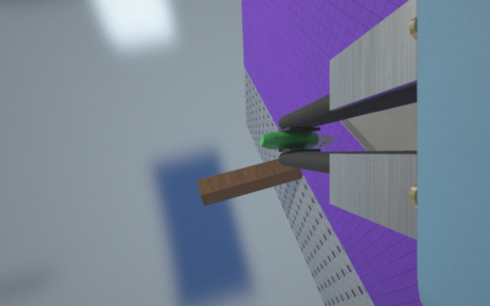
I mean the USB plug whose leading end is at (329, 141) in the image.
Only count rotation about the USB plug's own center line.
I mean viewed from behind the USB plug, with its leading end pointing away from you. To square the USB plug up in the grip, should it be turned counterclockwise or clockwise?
clockwise
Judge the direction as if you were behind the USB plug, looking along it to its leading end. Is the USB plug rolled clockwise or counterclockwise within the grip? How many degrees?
19 degrees counterclockwise
